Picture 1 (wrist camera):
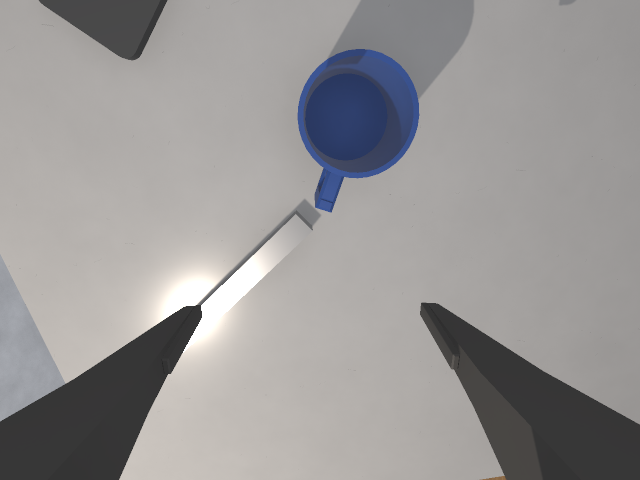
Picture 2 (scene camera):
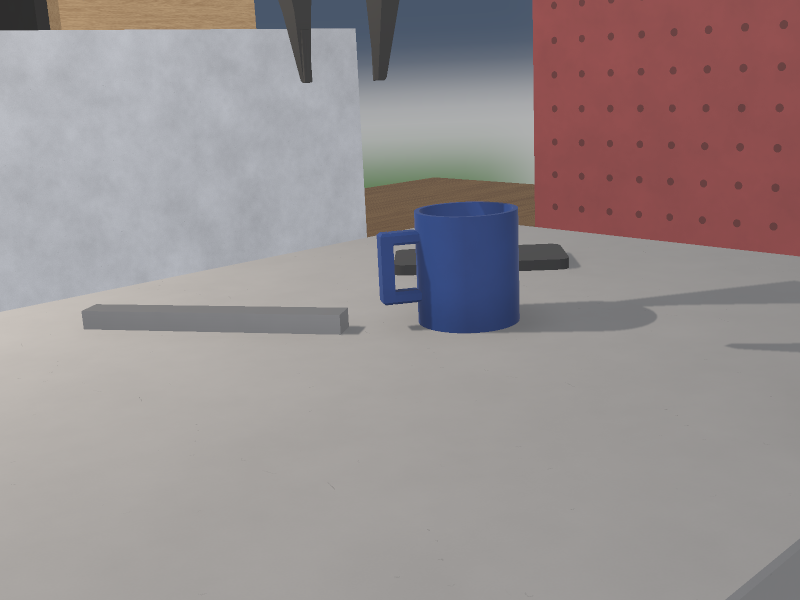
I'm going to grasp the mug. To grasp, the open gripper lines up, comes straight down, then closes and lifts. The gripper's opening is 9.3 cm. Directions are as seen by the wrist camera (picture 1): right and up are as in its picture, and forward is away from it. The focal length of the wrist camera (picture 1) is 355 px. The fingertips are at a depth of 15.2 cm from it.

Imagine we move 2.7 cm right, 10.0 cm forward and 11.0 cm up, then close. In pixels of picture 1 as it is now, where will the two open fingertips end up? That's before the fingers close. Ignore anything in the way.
(287, 127) and (418, 127)

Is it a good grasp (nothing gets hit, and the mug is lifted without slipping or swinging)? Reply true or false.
true
